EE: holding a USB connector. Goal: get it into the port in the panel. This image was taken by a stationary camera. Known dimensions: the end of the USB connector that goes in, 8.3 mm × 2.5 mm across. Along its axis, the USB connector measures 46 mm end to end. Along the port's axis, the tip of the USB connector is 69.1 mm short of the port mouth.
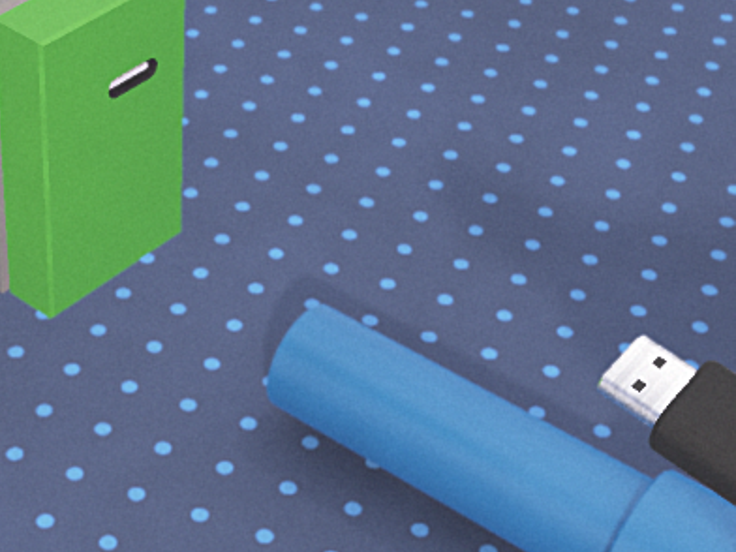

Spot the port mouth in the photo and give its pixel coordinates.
(133, 78)

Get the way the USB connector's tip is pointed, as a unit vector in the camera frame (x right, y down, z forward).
[-0.72, -0.51, 0.47]

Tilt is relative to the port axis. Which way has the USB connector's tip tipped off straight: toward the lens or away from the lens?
Toward the lens, by 5°.

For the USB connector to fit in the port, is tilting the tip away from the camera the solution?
Yes

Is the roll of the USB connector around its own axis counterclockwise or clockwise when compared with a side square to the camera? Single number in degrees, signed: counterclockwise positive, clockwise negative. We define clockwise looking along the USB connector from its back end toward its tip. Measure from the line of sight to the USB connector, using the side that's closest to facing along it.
-33

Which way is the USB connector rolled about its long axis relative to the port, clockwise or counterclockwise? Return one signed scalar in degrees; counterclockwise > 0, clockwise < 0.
12

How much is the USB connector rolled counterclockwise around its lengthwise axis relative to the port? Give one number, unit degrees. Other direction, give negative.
12

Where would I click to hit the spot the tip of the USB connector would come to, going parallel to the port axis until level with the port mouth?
(132, 96)

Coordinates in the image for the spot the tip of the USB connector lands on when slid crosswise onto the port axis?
(624, 341)

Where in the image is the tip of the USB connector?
(619, 361)

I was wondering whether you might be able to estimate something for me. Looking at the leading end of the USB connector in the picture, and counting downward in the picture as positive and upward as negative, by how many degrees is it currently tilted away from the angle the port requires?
-5°

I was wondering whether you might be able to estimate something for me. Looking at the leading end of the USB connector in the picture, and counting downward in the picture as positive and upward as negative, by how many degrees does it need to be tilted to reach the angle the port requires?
+5°

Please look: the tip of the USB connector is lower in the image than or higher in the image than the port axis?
Lower

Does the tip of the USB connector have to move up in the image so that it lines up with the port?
Yes

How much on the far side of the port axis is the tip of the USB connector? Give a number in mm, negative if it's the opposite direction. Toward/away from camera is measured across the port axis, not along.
1.8

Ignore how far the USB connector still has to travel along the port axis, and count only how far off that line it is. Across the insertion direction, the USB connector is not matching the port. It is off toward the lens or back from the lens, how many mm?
Back from the lens, 1.8 mm.
